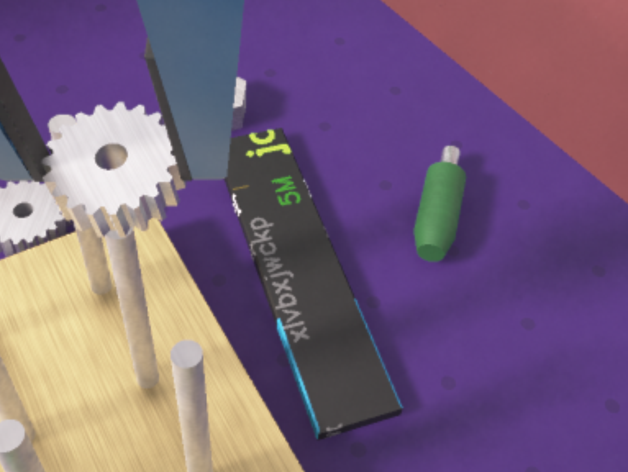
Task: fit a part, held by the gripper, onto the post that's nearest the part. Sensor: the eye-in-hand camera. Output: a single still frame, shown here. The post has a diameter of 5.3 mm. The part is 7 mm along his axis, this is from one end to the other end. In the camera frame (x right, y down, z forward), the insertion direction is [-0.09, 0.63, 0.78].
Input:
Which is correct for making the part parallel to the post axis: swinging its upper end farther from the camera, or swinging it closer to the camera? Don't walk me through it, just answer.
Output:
Farther

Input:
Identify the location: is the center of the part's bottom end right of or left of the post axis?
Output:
Right

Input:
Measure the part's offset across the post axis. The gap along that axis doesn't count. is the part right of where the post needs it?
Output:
yes

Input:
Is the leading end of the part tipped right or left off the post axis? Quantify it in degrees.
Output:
7° right

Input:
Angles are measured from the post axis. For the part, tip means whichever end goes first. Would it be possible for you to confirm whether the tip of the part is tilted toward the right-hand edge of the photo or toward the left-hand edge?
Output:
It is tilted toward the right-hand edge.

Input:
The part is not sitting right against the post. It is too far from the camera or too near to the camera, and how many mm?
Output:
Too far from the camera, by 2.8 mm.

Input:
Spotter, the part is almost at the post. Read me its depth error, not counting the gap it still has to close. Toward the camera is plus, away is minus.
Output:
-2.8 mm
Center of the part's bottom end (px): x=121, y=180
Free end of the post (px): x=118, y=227
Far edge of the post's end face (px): x=116, y=216
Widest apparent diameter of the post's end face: 30 px
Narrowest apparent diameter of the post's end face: 22 px
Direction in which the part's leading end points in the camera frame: [0.00, 0.52, 0.85]
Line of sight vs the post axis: 38°
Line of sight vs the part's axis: 36°
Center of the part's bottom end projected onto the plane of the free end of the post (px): x=127, y=213
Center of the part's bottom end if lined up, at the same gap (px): x=111, y=194
